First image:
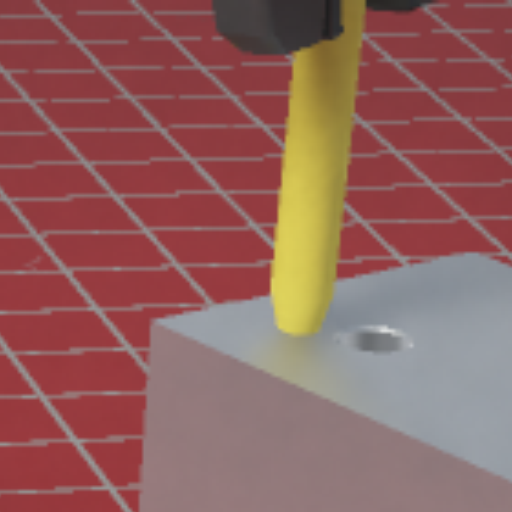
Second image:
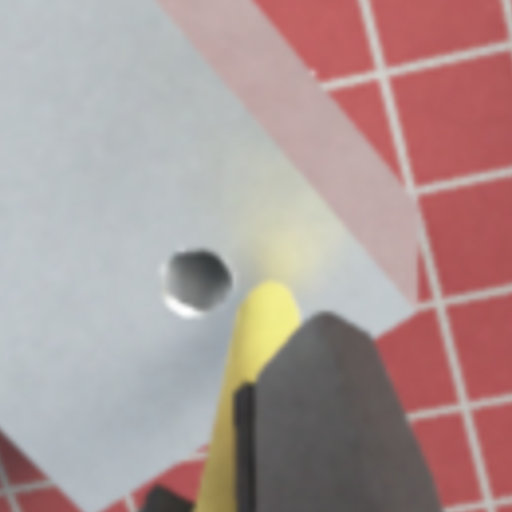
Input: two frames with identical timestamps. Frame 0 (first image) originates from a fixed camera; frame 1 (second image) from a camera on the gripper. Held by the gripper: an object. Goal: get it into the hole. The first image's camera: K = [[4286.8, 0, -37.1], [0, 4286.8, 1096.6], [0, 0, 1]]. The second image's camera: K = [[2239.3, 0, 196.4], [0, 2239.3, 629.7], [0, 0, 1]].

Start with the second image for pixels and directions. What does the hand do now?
Move the object 5.0 mm left. Then slide it straight in.
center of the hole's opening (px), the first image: [374, 339]
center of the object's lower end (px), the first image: [298, 327]
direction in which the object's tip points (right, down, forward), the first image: [-0.06, 0.86, 0.51]
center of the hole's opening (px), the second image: [197, 282]
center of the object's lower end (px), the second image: [271, 301]
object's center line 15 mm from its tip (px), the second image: [249, 420]
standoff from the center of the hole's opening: 0.2 mm
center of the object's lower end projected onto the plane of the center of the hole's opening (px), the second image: [271, 299]
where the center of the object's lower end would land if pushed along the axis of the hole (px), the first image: [298, 330]

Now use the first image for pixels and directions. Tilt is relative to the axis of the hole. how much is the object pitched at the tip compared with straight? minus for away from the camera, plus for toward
-2°

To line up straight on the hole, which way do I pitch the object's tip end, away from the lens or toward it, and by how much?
Toward the lens, 2°
